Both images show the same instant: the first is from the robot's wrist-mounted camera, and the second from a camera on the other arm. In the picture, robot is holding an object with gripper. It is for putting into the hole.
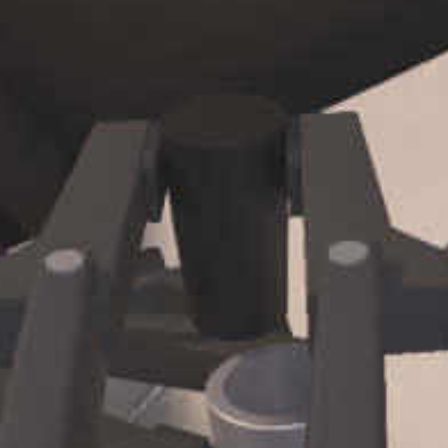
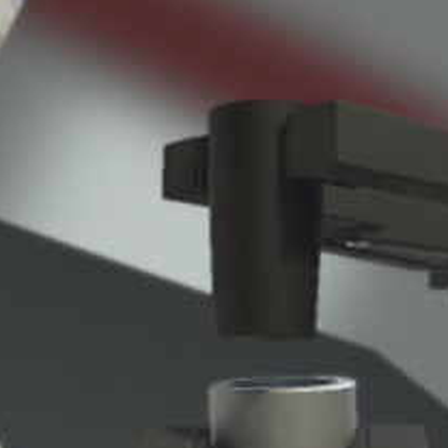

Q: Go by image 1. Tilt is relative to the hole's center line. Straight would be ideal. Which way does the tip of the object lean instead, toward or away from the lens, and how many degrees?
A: Away from the lens, 5°

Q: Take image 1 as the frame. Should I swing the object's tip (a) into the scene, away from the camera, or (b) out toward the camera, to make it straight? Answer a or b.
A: b

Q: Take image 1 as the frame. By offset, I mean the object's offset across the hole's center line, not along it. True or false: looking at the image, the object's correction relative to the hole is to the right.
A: True

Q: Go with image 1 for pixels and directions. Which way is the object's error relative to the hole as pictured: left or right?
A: Left

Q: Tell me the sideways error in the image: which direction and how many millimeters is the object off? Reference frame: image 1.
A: Left, 6 mm

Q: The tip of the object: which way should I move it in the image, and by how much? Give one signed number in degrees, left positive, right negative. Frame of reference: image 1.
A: -2°

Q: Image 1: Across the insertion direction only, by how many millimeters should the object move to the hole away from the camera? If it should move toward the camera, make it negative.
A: -10 mm

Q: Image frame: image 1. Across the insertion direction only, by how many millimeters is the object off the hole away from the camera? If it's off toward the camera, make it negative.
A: +10 mm
